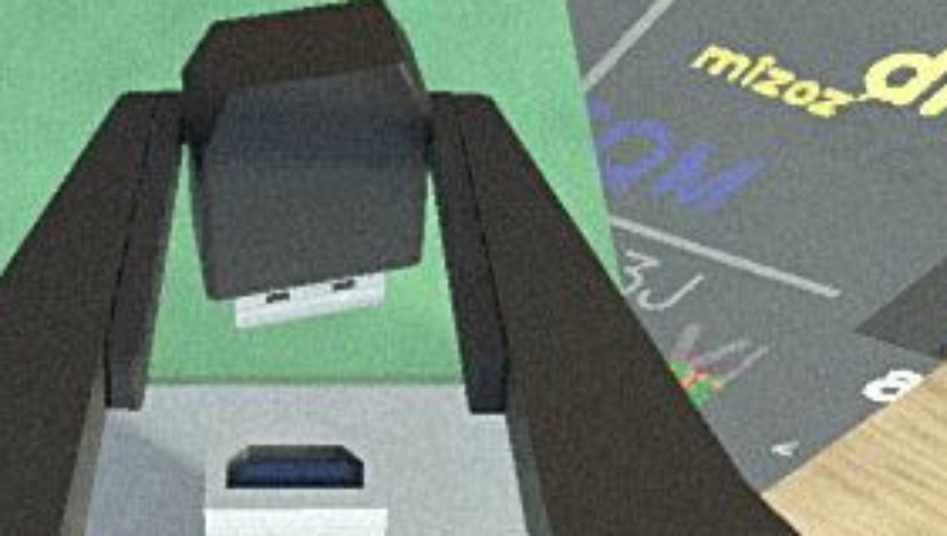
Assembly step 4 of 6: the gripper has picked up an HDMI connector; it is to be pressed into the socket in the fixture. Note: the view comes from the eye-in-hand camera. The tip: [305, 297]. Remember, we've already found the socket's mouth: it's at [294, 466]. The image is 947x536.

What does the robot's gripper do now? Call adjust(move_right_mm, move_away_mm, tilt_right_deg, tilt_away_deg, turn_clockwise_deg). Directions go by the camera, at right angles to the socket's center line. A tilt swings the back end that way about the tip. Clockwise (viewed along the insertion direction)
adjust(-1.1, -1.7, 0, 0, 11)
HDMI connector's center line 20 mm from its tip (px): [305, 163]
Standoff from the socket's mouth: 28 mm
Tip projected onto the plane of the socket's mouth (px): [305, 451]
